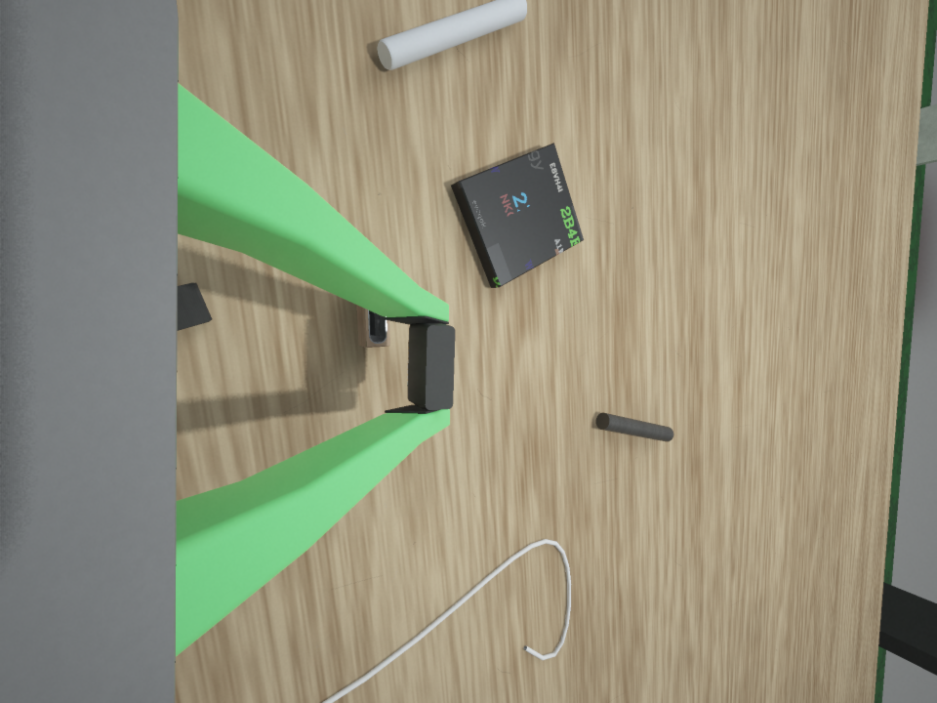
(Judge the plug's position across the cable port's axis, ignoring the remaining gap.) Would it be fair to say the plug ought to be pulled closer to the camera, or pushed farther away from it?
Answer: pulled
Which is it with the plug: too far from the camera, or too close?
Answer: Too far from the camera, 11 mm.
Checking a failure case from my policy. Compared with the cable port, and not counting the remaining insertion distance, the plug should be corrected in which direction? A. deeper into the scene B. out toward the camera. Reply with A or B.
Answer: B
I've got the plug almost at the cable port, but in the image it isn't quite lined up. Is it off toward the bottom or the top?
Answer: bottom
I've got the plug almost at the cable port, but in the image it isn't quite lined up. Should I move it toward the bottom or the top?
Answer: top
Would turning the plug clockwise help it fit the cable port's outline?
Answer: No.
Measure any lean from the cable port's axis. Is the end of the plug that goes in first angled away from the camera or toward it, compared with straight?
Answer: away
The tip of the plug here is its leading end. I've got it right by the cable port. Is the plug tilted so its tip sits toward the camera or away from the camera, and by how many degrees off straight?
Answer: Tip away from the camera, 7°
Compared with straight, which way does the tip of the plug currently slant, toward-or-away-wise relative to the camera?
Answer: Away from the camera
